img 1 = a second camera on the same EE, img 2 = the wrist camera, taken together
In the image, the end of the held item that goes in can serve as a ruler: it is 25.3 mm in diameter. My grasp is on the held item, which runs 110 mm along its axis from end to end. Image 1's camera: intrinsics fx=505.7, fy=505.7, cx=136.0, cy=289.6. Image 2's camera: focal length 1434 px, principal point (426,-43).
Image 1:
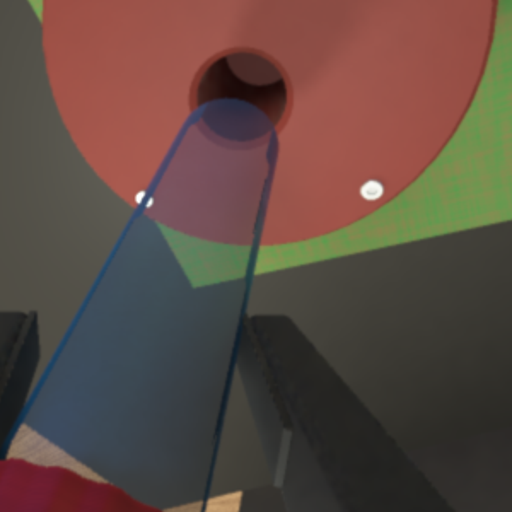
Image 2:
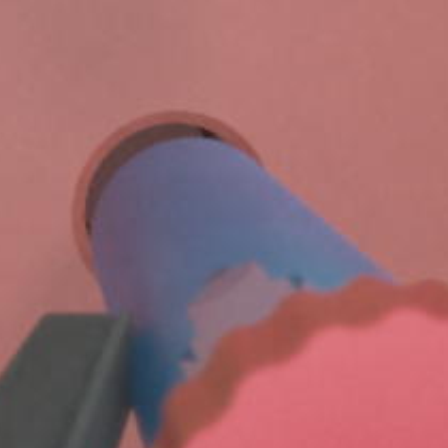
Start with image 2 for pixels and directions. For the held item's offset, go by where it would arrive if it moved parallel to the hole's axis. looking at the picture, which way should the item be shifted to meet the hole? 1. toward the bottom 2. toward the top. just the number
1

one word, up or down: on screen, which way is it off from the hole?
up

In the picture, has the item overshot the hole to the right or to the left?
It has overshot to the left.
